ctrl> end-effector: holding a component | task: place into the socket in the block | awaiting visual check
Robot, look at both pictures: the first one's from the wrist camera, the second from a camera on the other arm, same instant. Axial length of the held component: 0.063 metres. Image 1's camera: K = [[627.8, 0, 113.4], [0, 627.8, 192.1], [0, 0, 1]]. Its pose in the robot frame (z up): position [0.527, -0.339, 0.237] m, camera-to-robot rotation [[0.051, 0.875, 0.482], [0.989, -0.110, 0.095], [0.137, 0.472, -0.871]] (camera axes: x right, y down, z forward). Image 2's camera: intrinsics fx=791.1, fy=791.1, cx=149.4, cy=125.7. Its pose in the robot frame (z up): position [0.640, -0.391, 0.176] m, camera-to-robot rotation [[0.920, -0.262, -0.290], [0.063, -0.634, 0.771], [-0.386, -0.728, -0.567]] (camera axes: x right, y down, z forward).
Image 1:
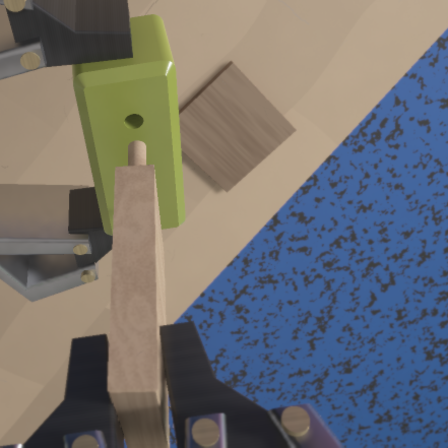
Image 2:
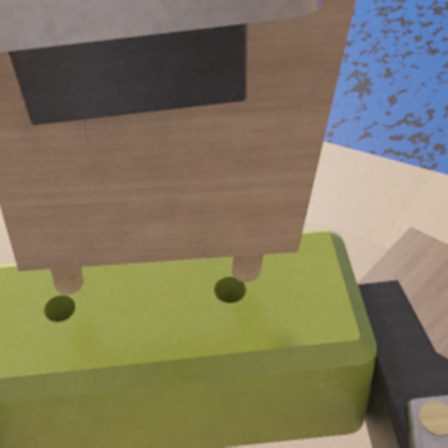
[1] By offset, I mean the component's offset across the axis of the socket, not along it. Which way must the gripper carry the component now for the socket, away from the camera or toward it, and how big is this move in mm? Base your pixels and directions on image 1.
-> Toward the camera, 2.4 mm.
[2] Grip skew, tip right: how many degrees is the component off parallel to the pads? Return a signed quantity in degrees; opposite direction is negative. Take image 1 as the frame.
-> 7
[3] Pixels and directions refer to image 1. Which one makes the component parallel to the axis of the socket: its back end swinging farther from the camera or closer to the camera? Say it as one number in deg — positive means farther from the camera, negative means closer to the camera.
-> -4
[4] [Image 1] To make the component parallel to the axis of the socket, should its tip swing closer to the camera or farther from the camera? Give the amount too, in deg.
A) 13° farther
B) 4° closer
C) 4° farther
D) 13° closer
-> C
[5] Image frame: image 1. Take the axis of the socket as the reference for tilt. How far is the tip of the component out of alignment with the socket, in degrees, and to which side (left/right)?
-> 7 degrees, right
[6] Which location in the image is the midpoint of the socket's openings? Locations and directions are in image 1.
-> [138, 159]
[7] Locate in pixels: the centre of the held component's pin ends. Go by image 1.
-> [141, 179]
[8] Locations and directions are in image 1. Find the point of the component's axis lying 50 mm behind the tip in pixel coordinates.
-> [141, 362]
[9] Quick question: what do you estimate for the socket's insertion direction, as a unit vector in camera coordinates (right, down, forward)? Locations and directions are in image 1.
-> [-0.09, -0.72, 0.69]
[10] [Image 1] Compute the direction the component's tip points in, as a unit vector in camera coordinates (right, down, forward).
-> [0.03, -0.78, 0.63]
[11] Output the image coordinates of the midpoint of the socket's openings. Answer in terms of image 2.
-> [144, 299]
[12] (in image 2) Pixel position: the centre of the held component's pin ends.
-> [157, 277]
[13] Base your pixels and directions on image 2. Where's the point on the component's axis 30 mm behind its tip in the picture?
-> [154, 146]
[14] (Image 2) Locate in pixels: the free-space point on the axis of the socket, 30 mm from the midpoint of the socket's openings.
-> [119, 157]
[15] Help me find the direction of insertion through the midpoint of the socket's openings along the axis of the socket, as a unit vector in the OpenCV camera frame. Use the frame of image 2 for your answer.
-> [0.10, 0.73, 0.67]
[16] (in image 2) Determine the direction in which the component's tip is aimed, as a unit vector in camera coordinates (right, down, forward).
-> [0.02, 0.65, 0.76]
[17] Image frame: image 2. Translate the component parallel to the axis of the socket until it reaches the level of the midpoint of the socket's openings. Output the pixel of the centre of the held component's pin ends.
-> [160, 297]
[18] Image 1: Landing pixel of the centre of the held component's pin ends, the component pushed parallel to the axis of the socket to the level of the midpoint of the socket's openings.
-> [139, 165]
